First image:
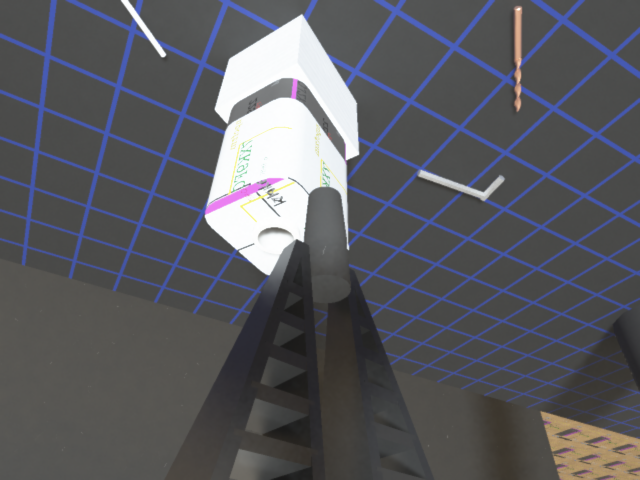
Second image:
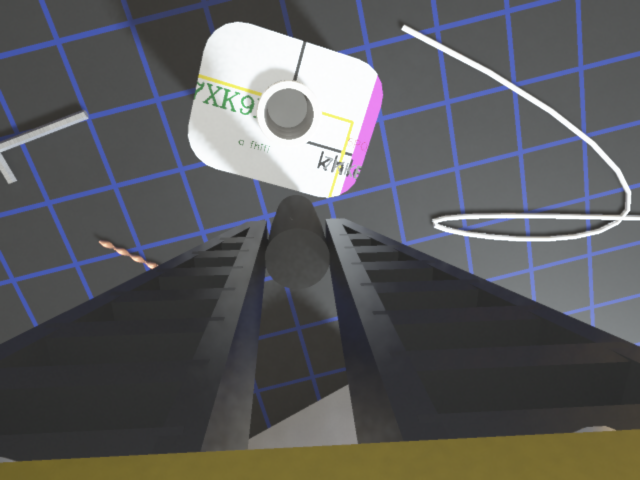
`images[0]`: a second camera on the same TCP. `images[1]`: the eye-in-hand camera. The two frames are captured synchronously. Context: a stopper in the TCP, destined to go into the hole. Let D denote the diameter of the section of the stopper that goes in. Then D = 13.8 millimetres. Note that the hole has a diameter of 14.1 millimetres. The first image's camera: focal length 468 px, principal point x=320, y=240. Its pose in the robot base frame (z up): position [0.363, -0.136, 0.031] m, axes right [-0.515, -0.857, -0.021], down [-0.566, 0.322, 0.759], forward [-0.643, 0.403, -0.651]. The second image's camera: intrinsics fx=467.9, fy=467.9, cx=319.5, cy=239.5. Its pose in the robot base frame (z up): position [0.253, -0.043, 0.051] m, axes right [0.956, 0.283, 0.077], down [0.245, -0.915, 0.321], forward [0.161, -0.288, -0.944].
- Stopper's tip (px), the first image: x=324, y=198
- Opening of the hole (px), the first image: x=276, y=239
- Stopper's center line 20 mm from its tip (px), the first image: x=325, y=243
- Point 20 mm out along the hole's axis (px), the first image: x=271, y=282
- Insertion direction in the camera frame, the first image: [0.02, -0.76, 0.65]
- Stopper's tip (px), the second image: x=296, y=213
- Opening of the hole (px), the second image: x=288, y=114
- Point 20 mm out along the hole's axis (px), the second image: x=290, y=120
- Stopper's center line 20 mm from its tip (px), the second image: x=296, y=234
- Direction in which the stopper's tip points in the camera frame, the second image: [-0.06, -0.33, 0.94]
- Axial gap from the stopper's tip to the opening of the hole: 0.3 mm
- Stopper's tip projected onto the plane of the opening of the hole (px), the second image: x=296, y=213
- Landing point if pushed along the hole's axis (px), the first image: x=324, y=197

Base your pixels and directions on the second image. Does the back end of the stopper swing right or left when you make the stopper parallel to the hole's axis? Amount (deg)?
1 degree right

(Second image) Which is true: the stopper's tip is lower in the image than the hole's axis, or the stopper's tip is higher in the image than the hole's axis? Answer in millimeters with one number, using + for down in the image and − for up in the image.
28.7

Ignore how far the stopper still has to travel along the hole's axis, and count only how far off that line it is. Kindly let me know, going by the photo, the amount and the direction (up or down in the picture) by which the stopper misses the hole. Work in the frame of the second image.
Down, 28.7 mm

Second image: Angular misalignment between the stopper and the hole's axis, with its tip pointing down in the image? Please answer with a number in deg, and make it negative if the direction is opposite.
0

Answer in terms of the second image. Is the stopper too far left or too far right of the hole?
right

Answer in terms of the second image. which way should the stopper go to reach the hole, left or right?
left

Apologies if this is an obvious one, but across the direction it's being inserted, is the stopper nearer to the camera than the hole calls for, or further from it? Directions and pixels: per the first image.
nearer

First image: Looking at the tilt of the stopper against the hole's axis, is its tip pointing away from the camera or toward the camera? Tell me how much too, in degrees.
0 degrees

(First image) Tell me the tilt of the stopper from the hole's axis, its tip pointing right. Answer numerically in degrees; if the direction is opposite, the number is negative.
-1
